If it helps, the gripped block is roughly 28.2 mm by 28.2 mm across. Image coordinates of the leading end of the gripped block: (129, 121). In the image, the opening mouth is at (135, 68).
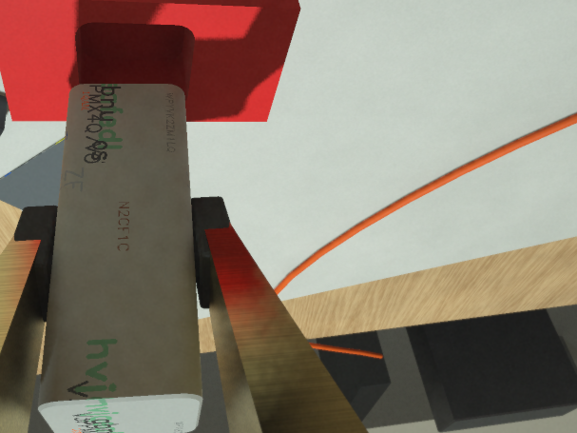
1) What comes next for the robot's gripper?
Tilt the gripped block's rear end 2 degrees to the right, pivoting on its leading end. Roll it 3 degrees clockwise, as seen from its rear end. Move the gripped block 2.1 mm to the right and 8.4 mm toward the viewer. Then slide it straight in.

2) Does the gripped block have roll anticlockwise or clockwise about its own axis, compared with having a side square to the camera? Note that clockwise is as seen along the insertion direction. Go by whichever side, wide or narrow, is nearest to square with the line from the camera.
Anticlockwise

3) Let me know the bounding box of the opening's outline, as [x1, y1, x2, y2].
[73, 21, 196, 107]

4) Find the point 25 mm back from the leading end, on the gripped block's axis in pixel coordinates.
(128, 201)

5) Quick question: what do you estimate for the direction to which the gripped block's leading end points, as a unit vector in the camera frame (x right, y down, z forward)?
[-0.08, -0.82, 0.57]

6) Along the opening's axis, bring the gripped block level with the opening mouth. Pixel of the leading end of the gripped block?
(128, 91)

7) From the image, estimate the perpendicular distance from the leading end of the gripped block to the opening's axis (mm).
8.6
